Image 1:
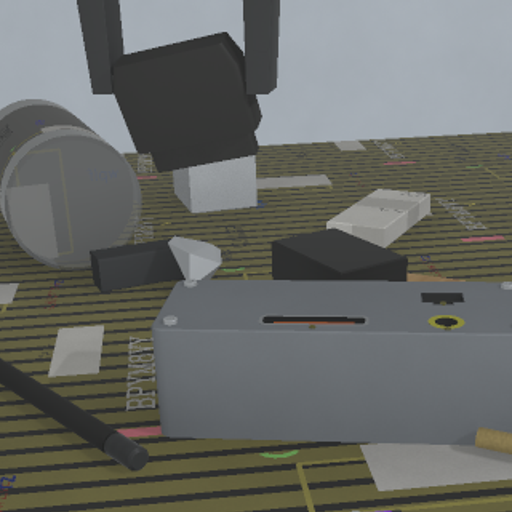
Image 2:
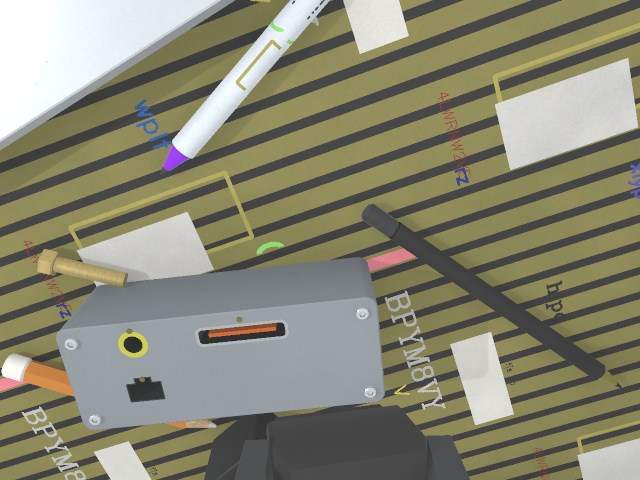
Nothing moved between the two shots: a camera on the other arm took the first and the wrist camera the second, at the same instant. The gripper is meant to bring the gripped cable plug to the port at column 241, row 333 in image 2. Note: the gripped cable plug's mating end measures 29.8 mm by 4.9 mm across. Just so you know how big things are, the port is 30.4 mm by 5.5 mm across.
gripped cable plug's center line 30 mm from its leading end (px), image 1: (172, 57)
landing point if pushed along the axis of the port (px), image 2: (326, 331)
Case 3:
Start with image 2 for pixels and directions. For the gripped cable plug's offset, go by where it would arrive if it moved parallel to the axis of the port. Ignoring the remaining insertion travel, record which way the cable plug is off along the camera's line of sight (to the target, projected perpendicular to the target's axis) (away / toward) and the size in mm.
Toward, 4 mm
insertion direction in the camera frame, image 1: [0.03, 0.90, 0.44]
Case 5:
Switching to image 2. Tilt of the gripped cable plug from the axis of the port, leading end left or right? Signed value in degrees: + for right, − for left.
-9
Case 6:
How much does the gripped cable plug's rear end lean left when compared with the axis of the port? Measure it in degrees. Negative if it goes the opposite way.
-9
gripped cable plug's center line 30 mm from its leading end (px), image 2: (358, 474)
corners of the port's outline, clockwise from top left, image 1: (263, 316), (365, 317), (365, 324), (261, 323)
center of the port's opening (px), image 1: (313, 320)
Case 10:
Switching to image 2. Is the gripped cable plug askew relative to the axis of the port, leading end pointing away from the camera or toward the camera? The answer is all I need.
away
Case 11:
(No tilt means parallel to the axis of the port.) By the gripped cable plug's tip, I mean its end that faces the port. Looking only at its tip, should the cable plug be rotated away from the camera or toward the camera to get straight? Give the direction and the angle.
Toward the camera, 17°
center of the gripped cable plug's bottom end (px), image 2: (329, 418)
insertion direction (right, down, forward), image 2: [-0.01, -0.36, 0.93]
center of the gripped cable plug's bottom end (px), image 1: (208, 160)
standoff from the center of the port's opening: 47 mm
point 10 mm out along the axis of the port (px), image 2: (238, 348)
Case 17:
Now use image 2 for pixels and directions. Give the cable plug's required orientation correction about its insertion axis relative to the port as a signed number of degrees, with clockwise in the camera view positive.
-5°
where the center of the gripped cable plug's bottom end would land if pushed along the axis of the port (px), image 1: (217, 315)
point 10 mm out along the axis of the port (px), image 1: (313, 288)
